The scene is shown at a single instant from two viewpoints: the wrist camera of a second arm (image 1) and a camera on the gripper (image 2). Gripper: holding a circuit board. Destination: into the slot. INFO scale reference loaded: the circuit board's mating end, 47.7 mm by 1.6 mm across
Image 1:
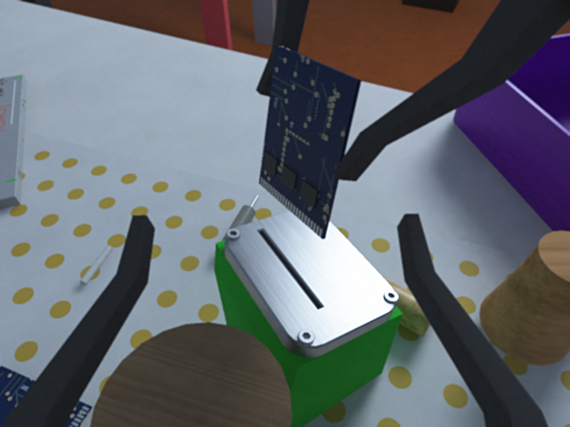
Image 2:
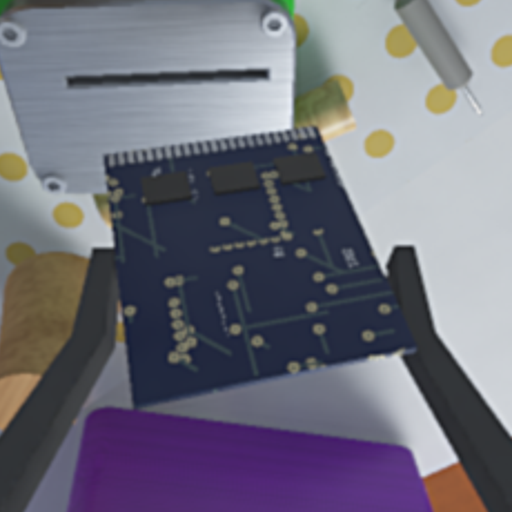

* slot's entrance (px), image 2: (167, 78)
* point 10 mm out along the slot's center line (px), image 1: (292, 249)
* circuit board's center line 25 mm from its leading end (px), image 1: (298, 153)

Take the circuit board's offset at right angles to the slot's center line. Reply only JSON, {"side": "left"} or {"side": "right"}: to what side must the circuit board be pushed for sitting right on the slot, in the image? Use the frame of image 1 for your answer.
{"side": "right"}

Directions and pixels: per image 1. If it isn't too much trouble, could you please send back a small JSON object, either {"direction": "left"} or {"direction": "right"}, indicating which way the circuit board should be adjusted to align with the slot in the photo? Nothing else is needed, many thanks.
{"direction": "right"}
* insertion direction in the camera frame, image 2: [-0.08, -0.70, 0.71]
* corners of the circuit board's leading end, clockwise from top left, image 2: (104, 153), (315, 124), (314, 130), (106, 159)
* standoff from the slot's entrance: 23.4 mm
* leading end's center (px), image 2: (213, 141)
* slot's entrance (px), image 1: (288, 265)

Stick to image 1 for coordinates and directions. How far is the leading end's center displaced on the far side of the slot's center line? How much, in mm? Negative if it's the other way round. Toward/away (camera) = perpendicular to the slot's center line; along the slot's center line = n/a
9.5

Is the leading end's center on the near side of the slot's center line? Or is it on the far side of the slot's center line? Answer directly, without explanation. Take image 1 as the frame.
far side
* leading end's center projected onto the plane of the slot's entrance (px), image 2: (210, 86)
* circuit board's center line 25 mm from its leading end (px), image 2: (236, 223)

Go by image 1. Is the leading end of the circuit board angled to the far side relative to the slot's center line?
no

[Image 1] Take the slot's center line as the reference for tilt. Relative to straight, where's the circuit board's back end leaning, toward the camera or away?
It's leaning away from the camera.
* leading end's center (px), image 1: (289, 209)
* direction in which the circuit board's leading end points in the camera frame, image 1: [-0.14, 0.85, 0.50]
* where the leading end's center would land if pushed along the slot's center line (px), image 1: (281, 248)
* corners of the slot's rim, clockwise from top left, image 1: (258, 230), (262, 229), (322, 306), (318, 308)

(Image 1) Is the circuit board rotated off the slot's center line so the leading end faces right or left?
right

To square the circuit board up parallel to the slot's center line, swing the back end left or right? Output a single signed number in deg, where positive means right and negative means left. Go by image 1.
1.9
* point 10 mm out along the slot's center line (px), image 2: (166, 100)

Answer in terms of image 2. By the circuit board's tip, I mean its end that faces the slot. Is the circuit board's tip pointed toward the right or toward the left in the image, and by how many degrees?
Toward the left, 9.4°

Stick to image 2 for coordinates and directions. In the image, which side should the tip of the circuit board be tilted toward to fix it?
Right
